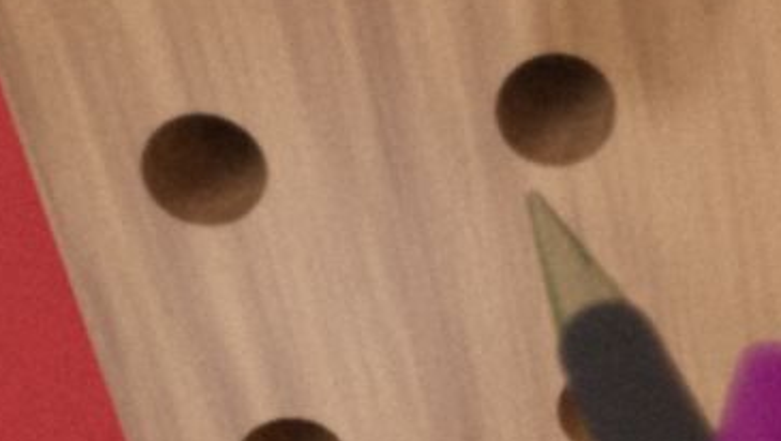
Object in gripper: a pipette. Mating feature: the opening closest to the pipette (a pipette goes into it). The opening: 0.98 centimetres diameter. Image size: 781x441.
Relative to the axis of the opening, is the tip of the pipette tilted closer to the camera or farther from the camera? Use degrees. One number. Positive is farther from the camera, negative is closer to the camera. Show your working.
Tip at [532, 196]
30 mm back along its center line: [616, 365]
If it were straight, that would be at [541, 392]
The difference has a component of 18.3 px closer to the camera
At about 14.32 px/mm, that's 18.3 / 14.32 = 1.3 mm
Its tail end leans asin(1.3 / 30) = 2° that way, so its tip points farther from the camera
Answer: 2

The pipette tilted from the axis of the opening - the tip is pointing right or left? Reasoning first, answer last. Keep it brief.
Tip at [532, 196]
30 mm back along its center line: [616, 365]
If it were straight, that would be at [541, 392]
The difference has a component of 76.1 px right
At about 16.53 px/mm, that's 76.1 / 16.53 = 4.6 mm
Its tail end leans asin(4.6 / 30) = 9° that way, so its tip points left
Answer: Left

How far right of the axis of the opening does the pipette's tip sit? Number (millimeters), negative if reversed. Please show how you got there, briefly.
Tip at [532, 196], opening at [556, 110]
Gap along the axis ≈ 6.6 mm
Pushed straight in, it lands at [531, 163]
Its miss has a component of 28.4 px left
Scale that way ≈ 12.43 px/mm
Offset = 28.4 / 12.43 = 2.3 mm
Answer: -2.3

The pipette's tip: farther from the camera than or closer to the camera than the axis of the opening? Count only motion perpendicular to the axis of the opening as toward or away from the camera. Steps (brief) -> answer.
Tip at [532, 196], opening at [556, 110]
Gap along the axis ≈ 6.6 mm
Pushed straight in, it lands at [531, 163]
Its miss has a component of 51.4 px farther from the camera
Scale that way ≈ 11.57 px/mm
Offset = 51.4 / 11.57 = 4.4 mm
Answer: Farther

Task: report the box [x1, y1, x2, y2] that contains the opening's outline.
[494, 52, 617, 167]

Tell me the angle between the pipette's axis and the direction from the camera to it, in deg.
22

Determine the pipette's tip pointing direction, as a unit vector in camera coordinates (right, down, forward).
[-0.27, -0.37, 0.89]

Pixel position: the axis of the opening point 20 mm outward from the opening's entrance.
[565, 212]

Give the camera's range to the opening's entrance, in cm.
12.9 cm

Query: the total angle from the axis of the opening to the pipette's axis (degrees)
9
